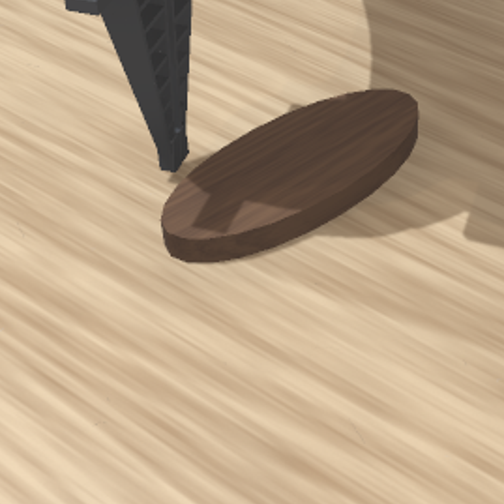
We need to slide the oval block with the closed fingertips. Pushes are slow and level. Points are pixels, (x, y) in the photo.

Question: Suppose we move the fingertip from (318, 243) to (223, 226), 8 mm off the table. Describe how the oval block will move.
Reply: It slides, and turns clockwise by about 20° (seen from above).

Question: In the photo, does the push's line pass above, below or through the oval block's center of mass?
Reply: Below it

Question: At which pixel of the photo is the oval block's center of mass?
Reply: (297, 170)

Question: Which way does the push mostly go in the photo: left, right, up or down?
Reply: left
